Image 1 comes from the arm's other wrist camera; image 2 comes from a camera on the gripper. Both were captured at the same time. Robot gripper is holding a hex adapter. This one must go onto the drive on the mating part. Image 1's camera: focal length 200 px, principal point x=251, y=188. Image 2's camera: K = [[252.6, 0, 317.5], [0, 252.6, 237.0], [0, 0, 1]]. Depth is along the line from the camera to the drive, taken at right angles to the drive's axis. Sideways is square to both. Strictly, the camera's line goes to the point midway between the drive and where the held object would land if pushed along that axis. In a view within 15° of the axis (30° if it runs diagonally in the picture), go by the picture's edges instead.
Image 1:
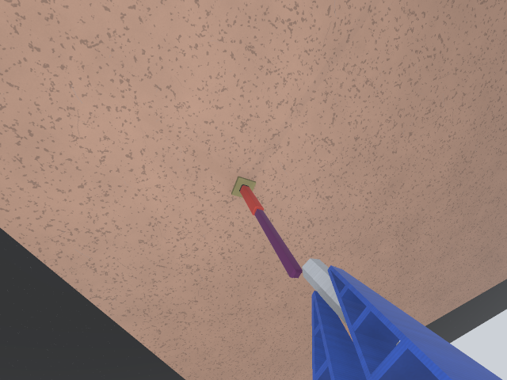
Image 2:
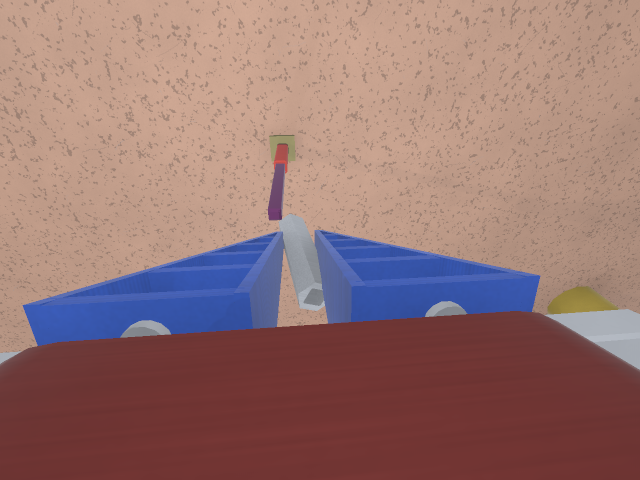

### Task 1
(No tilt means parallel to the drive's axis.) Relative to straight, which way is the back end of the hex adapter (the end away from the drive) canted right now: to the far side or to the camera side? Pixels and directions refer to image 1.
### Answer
Camera side

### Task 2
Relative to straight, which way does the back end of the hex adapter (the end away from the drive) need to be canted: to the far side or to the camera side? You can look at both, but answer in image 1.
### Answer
Far side

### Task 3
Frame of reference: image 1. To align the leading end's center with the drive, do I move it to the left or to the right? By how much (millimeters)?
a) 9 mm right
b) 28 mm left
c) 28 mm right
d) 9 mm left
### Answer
d

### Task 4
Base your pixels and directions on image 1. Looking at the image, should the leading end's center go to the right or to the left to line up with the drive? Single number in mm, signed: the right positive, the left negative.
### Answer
-9

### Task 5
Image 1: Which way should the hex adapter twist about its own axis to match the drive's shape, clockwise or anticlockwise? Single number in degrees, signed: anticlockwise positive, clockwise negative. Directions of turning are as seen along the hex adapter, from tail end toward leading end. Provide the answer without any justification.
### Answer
27.8

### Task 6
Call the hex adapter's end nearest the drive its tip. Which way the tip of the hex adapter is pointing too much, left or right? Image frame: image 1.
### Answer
It points too much to the left.
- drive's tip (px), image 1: x=297, y=275
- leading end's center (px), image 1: x=310, y=267
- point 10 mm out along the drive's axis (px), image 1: x=306, y=289
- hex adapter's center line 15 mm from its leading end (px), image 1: x=329, y=285
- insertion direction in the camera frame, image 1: [-0.28, -0.40, 0.87]
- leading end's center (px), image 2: x=291, y=225
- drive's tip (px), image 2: x=274, y=215
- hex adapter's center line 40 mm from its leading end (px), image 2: x=310, y=280
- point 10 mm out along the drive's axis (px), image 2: x=273, y=226
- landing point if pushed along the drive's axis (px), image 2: x=291, y=224
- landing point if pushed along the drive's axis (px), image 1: x=309, y=266
